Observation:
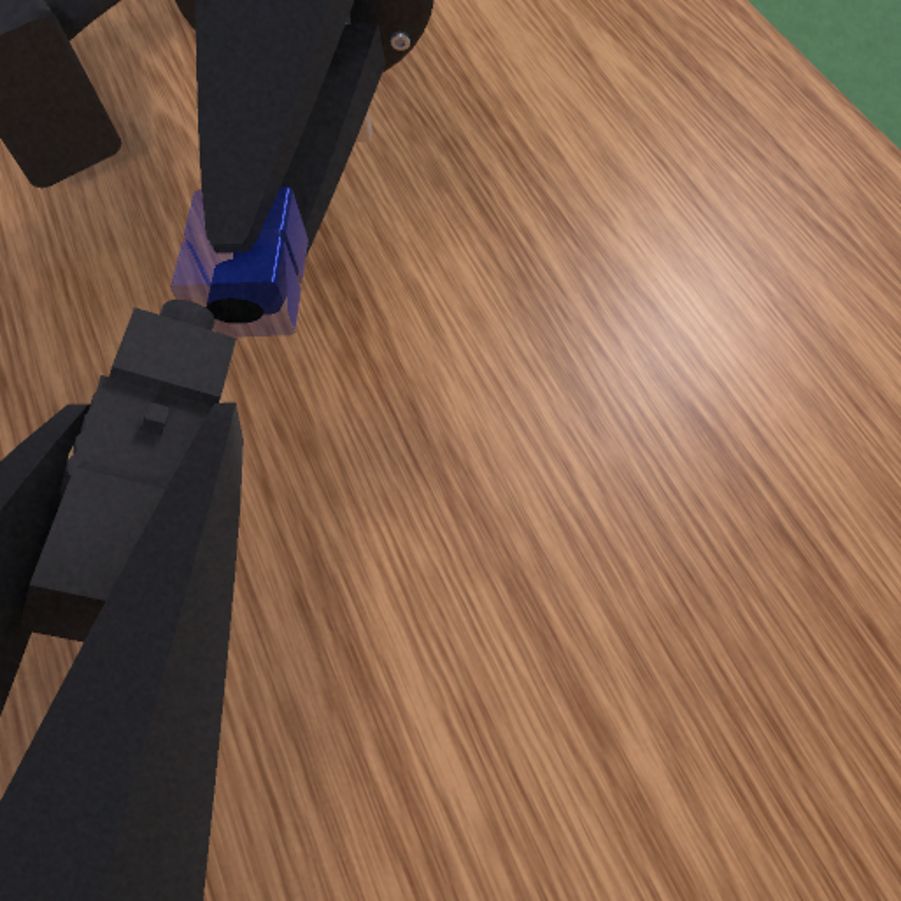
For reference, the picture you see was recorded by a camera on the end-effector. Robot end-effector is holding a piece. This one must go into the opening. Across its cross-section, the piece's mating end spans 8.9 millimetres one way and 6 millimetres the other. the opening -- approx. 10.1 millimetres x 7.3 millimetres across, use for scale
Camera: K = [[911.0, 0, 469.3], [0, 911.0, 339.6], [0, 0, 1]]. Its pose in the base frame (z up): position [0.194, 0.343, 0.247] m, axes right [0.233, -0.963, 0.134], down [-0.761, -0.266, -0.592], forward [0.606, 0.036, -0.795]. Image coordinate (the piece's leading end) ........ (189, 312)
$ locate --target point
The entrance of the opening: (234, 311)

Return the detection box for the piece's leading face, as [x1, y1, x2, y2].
[163, 299, 214, 326]
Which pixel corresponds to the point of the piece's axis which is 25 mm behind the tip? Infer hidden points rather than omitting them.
(151, 430)
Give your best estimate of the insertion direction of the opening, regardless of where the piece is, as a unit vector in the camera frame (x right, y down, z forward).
[0.00, -0.82, 0.58]
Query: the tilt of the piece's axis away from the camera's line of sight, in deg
48
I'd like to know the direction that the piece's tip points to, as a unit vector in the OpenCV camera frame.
[0.01, -0.72, 0.69]
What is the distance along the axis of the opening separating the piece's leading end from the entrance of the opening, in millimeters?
3.5
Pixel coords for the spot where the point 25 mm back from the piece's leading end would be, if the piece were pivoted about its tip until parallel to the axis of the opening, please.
(159, 443)
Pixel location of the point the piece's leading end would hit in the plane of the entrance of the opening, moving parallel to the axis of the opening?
(192, 296)
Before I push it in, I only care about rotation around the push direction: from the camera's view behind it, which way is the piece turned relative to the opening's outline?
Clockwise
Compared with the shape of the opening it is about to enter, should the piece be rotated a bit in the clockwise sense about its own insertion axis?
No
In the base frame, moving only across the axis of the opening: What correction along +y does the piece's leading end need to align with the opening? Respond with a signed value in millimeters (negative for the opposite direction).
-6.6
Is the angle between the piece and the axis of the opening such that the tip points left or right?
right
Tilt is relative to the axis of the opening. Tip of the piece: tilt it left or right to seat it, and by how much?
Left by 3°
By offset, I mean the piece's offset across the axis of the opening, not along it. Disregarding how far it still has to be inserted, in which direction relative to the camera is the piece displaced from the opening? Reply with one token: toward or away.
toward
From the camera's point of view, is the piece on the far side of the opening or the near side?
The near side
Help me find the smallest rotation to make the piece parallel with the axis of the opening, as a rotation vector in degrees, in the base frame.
[2, -8, 2]
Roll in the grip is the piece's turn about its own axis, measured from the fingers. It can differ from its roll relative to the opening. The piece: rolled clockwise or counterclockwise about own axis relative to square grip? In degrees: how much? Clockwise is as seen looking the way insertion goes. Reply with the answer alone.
25° clockwise
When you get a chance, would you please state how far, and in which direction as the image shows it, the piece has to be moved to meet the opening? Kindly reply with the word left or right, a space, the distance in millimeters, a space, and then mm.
right 7.3 mm
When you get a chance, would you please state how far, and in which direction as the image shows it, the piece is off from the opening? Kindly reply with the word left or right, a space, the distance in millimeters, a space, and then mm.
left 7.3 mm
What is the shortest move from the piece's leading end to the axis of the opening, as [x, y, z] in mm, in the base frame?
[1.7, -6.6, -3.2]
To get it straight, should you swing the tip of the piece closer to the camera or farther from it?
closer
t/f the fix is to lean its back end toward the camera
false
